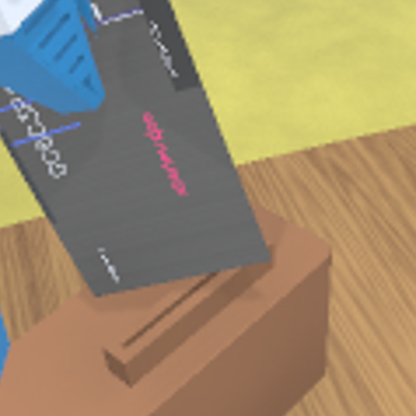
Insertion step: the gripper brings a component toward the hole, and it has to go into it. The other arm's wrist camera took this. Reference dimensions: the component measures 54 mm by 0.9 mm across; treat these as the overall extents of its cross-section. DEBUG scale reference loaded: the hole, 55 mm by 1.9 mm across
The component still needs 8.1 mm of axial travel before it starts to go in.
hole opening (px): (192, 291)
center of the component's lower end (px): (180, 279)
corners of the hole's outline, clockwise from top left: (122, 344), (251, 241), (255, 243), (126, 347)
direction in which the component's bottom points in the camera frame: [0.26, 0.69, 0.67]
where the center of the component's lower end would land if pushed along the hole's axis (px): (183, 298)
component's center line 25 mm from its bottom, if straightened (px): (170, 211)

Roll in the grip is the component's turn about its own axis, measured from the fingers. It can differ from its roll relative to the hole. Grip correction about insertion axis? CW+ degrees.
+17°

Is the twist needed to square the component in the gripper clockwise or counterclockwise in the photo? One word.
clockwise

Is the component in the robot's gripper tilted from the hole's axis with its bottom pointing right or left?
right

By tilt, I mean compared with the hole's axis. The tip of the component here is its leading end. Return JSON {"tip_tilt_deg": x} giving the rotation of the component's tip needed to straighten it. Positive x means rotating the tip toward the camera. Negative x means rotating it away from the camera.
{"tip_tilt_deg": -5}

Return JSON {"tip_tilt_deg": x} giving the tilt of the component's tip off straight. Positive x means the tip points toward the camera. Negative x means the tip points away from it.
{"tip_tilt_deg": 5}

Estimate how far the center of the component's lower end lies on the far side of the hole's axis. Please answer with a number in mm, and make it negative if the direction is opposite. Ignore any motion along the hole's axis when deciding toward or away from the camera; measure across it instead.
-2

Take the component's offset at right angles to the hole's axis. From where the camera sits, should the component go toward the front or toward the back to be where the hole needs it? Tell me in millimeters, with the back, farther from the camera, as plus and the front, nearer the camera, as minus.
+2 mm

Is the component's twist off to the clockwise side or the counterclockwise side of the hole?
clockwise

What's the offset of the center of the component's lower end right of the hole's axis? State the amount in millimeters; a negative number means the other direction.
-3
